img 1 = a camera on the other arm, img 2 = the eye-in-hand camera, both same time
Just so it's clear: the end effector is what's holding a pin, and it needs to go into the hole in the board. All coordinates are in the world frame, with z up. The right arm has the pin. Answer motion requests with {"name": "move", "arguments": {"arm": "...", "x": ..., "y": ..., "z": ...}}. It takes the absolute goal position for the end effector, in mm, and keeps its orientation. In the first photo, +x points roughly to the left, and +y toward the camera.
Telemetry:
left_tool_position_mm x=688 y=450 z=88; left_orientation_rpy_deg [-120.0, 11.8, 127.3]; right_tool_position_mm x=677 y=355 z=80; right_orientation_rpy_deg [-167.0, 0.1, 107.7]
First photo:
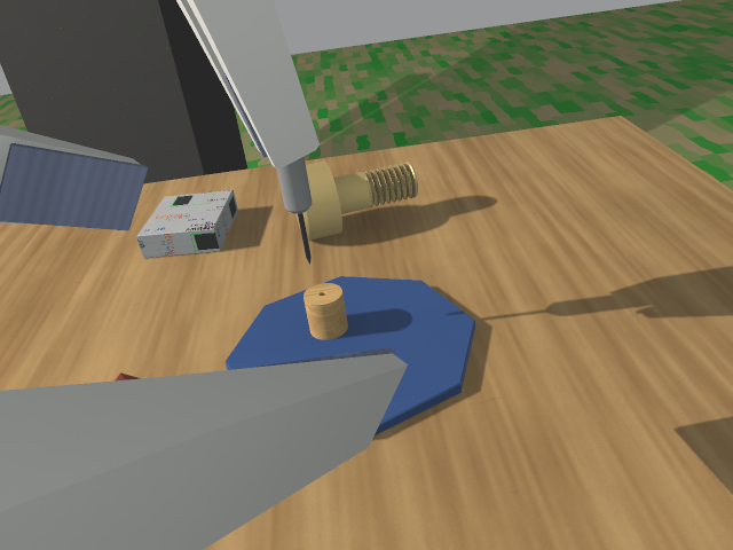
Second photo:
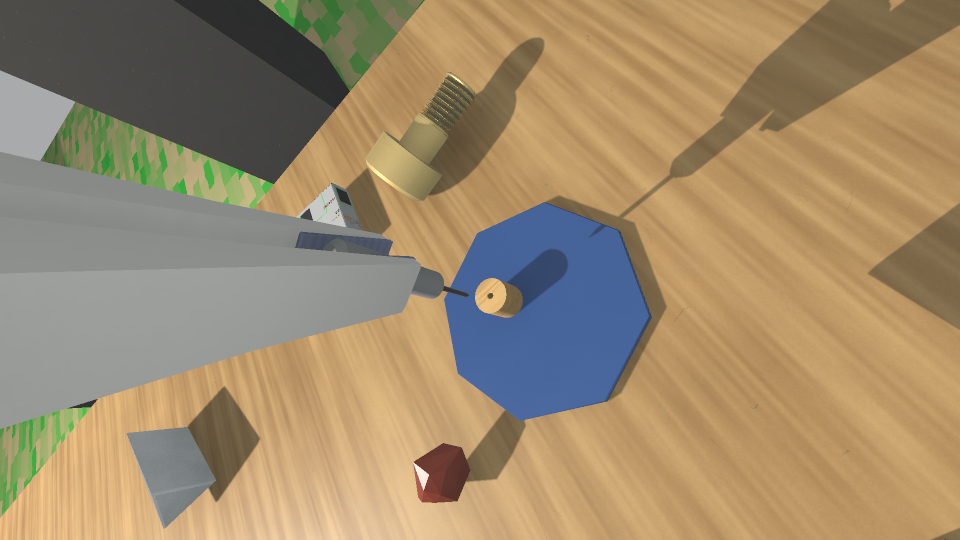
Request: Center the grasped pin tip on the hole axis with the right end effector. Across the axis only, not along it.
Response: {"name": "move", "arguments": {"arm": "right", "x": 674, "y": 354, "z": 80}}

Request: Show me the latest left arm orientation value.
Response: [-120.0, 11.8, 127.3]

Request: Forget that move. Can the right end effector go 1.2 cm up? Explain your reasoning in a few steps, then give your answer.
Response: Now at x=677 y=355 z=80
Move by x=0 y=0 z=12
x: 677 + 0 = 677
y: 355 + 0 = 355
z: 80 + 12 = 92
So: {"name": "move", "arguments": {"arm": "right", "x": 677, "y": 355, "z": 92}}
